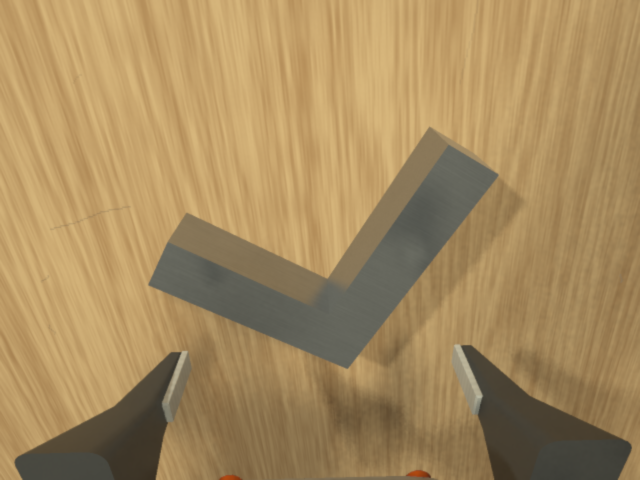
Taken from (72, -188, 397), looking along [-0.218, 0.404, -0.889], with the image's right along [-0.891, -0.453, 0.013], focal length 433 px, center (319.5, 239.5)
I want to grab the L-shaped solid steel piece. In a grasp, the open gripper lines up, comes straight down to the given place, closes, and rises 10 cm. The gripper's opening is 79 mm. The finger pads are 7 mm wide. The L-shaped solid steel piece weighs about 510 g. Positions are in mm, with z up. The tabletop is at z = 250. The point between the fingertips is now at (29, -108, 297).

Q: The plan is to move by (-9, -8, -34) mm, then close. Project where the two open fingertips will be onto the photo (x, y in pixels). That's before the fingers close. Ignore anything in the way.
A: (244, 288) and (458, 283)

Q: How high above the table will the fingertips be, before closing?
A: 13 mm

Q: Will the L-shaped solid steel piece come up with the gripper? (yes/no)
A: no

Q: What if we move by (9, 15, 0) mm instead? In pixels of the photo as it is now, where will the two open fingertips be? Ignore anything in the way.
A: (145, 382) and (398, 376)
